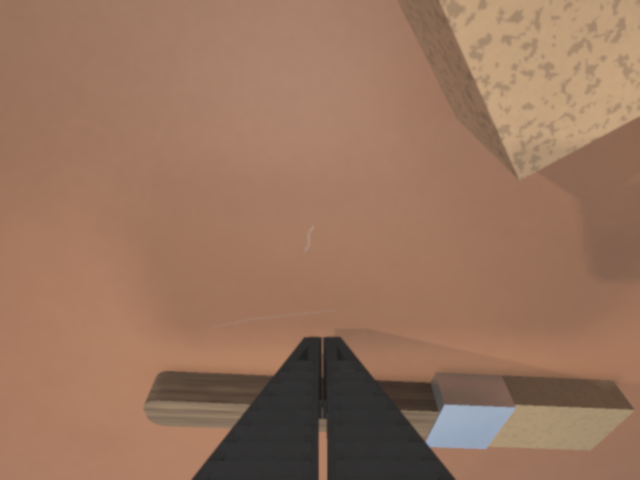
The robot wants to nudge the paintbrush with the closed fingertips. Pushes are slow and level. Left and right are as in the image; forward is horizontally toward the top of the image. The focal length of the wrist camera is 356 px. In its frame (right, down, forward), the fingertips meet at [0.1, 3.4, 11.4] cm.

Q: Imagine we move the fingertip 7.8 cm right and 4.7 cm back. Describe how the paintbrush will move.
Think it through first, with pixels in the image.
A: The push goes from [322, 346] to [517, 422].
In the image, it goes mostly right.
The center of mass is at [410, 409]. Projected to the push's height, it's at [412, 415].
The push's line passes above the center of mass.
Pushing right, above the center of mass, turns it clockwise.
Answer: It slides, and turns clockwise by about 20° (seen from above).
